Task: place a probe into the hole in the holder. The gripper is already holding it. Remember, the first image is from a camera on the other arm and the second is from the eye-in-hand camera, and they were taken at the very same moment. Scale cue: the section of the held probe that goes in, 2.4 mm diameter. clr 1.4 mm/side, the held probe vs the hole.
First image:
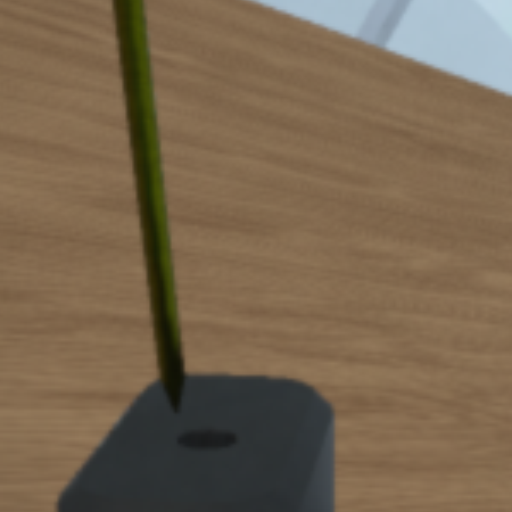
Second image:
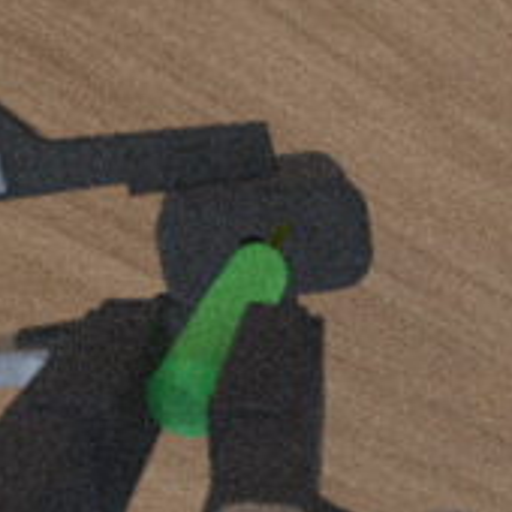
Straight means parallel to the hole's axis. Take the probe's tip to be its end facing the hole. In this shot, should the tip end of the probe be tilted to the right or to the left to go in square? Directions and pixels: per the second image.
It should be tilted to the left.
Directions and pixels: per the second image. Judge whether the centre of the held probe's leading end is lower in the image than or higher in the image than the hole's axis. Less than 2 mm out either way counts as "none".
higher
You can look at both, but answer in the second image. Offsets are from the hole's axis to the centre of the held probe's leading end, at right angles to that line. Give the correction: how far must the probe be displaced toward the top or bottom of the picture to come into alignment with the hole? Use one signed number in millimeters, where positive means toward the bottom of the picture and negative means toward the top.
+4.7 mm
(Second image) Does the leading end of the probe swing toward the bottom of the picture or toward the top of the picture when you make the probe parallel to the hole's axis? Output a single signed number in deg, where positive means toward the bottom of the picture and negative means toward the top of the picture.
1
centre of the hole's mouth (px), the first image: [207, 438]
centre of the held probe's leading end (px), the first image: [176, 412]
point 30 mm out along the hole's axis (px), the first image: [183, 73]
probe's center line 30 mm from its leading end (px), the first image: [136, 71]
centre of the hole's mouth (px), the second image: [253, 250]
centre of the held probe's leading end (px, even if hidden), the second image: [285, 223]
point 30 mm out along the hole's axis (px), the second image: [258, 287]
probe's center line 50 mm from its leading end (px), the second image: [247, 291]
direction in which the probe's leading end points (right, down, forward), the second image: [-0.01, -0.41, 0.91]
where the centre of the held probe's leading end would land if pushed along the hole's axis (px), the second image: [285, 223]
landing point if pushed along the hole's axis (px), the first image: [176, 414]
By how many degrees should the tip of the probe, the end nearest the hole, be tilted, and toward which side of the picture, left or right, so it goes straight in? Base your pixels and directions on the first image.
2° to the left
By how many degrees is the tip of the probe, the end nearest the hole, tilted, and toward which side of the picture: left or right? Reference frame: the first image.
2° to the right
